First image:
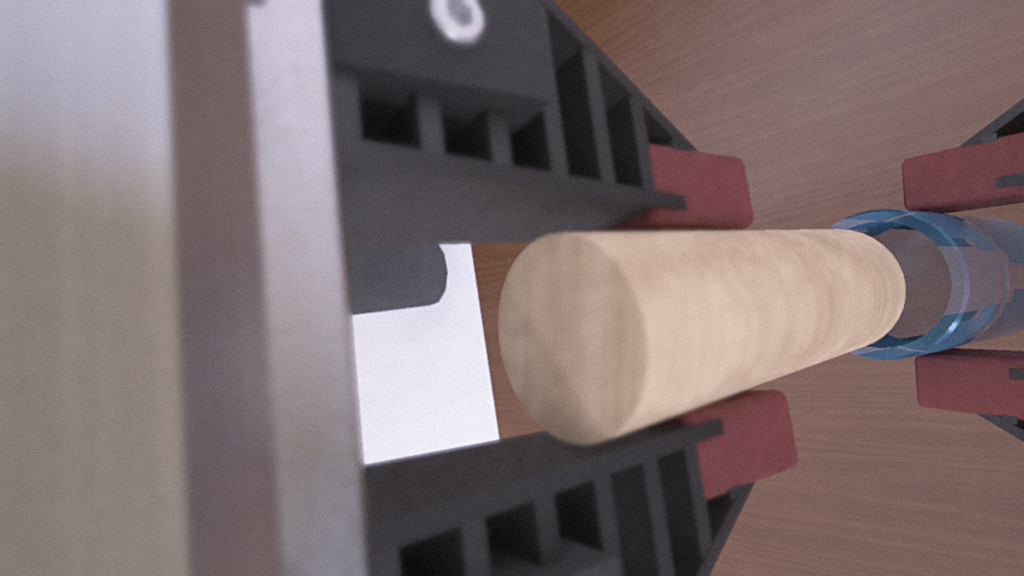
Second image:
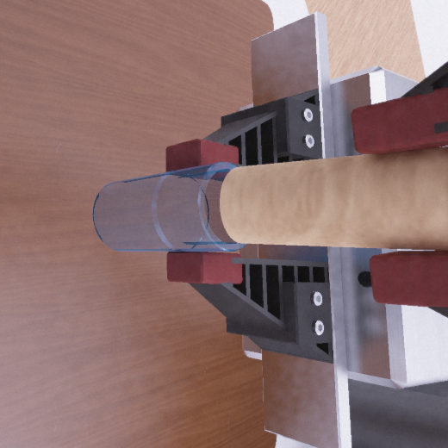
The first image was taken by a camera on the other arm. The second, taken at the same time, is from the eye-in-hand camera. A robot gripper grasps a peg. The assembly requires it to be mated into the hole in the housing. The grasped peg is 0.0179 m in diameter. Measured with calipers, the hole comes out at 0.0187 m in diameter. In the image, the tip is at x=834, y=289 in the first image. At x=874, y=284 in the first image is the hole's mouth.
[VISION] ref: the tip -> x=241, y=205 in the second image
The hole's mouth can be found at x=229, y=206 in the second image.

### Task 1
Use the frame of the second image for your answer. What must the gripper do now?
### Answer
Tilt the peg's back end 3° up in the image and 6° closer to the camera, pivoting on its tip. Move the peg 3.2 mm farther from the camera. Then guide it straight in.

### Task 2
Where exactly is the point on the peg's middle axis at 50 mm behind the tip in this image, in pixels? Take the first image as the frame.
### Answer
x=606, y=330

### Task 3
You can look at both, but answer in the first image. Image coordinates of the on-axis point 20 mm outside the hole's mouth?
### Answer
x=798, y=289

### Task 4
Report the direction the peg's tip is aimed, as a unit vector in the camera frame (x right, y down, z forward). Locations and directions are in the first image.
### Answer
[0.78, -0.07, 0.62]

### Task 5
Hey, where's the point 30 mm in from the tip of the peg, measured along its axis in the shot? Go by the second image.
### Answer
x=401, y=200

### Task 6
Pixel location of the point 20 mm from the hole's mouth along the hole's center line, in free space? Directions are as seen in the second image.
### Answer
x=314, y=198

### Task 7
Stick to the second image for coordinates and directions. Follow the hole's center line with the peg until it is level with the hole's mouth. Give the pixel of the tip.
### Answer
x=221, y=206

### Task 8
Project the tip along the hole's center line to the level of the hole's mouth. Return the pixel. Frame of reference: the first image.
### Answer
x=852, y=288
